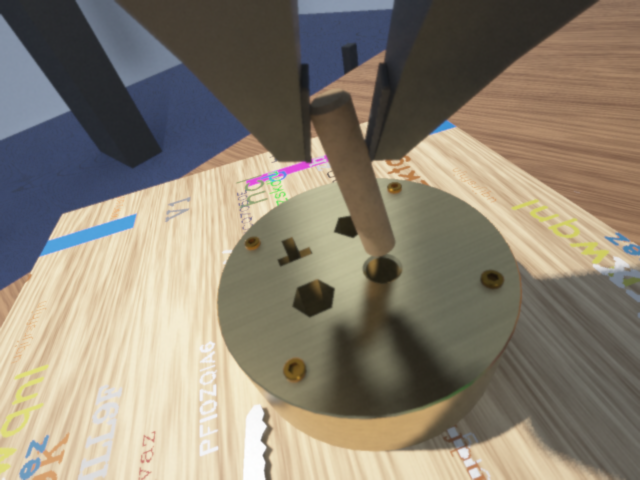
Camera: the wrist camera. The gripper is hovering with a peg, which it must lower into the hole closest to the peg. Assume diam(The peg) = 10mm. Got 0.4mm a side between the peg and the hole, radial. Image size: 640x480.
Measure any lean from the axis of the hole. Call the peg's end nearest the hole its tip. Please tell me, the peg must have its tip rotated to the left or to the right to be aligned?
To the left.
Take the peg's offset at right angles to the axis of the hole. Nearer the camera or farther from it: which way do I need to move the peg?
Nearer the camera.
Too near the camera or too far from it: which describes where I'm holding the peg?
Too far from it.
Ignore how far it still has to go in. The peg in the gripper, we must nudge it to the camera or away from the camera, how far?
To the camera, 3.8 mm.
